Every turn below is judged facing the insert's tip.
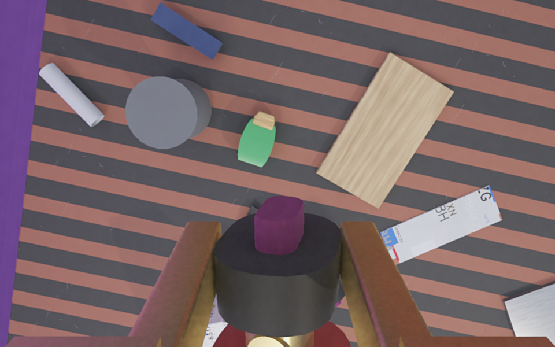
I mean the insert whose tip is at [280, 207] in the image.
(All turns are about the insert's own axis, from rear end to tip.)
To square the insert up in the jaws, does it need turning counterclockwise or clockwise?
Counterclockwise
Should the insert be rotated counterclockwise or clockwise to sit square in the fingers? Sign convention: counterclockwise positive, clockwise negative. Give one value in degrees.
14
